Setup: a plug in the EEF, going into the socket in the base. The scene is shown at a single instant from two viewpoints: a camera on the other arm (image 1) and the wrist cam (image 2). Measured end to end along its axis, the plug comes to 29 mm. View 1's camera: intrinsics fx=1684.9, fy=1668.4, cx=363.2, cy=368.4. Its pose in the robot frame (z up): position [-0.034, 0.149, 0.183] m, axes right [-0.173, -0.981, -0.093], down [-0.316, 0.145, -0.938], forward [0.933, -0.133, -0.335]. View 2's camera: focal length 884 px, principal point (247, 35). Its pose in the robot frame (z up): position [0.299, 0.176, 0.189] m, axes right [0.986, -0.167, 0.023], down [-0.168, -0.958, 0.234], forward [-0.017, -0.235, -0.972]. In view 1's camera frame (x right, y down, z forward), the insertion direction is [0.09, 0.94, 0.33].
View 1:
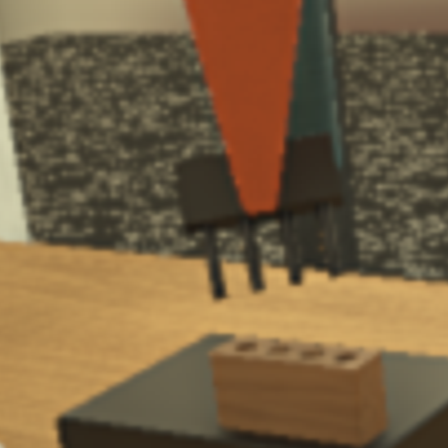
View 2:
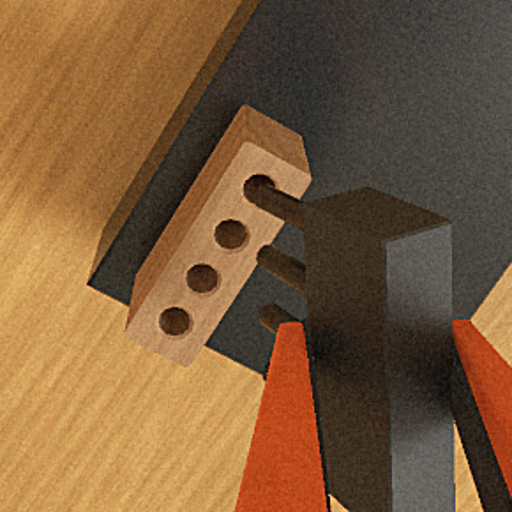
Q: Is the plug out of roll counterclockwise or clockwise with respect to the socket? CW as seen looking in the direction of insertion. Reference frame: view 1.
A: Counterclockwise
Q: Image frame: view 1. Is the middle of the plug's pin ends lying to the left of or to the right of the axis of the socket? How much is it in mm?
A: Left, 1.8 mm
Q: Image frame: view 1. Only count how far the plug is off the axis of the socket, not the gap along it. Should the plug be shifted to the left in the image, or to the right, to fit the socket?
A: It should be shifted to the right.
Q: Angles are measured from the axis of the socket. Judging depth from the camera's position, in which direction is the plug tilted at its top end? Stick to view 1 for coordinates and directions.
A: Away from the camera's position
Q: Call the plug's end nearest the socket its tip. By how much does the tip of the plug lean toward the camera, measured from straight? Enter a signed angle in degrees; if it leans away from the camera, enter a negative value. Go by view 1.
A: 30°
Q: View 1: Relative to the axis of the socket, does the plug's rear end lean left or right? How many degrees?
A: Left, 4°
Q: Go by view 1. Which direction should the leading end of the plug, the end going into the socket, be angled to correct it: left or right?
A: left
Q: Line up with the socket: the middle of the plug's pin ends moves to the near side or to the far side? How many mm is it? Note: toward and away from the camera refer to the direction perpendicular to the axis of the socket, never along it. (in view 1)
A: Near side, 7.0 mm
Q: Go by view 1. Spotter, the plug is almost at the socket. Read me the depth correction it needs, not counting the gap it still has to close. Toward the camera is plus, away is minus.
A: +7.0 mm
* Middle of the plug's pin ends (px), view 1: (277, 287)
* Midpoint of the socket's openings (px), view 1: (294, 351)
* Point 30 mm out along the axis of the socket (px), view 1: (277, 209)
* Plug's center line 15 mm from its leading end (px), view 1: (265, 217)
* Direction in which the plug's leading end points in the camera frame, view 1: [0.18, 0.97, -0.17]
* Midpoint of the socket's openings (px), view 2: (216, 258)
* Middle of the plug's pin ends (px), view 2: (268, 285)
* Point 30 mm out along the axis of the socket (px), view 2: (213, 389)
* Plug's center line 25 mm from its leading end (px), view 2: (393, 367)
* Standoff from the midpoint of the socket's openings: 11.9 mm
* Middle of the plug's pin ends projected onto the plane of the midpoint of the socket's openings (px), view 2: (264, 242)
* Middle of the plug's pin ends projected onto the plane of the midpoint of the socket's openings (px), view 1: (284, 341)
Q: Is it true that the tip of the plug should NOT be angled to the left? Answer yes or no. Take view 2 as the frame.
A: yes
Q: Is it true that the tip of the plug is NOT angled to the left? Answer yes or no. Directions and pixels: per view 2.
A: no
